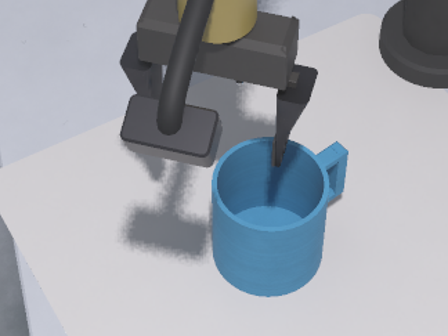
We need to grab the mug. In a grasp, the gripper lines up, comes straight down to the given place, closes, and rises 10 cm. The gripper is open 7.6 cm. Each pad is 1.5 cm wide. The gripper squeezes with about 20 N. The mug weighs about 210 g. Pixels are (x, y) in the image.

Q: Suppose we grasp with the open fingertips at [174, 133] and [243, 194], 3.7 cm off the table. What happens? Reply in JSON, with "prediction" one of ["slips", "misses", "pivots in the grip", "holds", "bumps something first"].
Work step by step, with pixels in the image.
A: Way in: clear.
The fingers overlap it by 4.5 cm from their tips.
Width at the pads: 0.3 cm
Once gripped, the pads press on it head-on.
Weight: about 210 g
Center of mass: [274, 218], 3.8 cm horizontally from the middle of where it's gripped
The pads can hold that.
Answer: {"prediction": "holds"}
